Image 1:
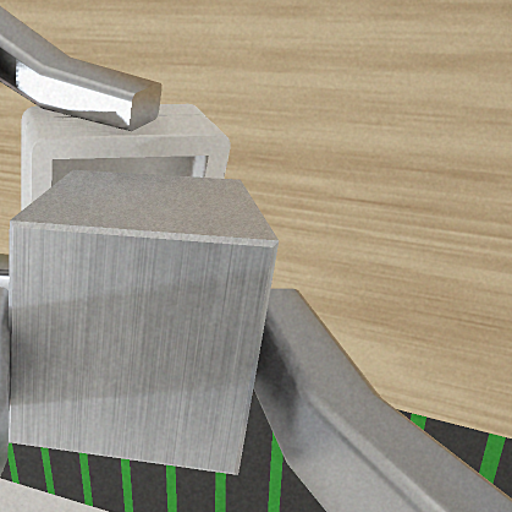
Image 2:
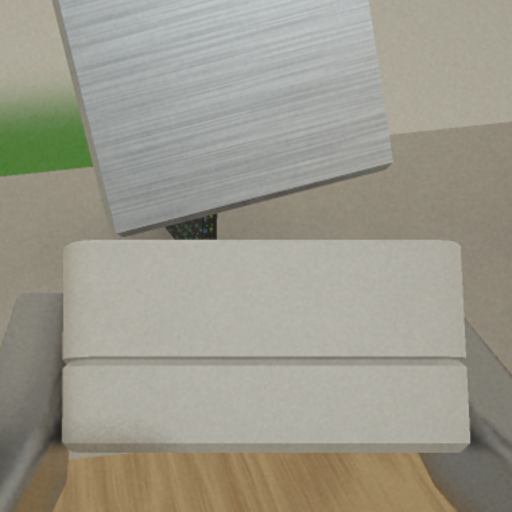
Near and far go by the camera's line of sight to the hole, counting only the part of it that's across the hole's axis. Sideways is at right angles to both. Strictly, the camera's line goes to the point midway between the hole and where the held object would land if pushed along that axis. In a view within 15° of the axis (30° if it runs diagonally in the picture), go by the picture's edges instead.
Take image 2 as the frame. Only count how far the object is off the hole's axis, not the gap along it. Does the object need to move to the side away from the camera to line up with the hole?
No
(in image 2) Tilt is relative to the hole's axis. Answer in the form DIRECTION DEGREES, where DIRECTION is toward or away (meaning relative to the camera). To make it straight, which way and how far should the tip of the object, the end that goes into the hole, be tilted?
toward 21
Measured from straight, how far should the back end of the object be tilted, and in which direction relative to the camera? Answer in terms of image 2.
21°, away from the camera
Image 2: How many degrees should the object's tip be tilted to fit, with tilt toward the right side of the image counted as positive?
-11°
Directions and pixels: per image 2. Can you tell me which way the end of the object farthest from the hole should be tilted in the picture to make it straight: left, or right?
Right
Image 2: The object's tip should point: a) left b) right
a
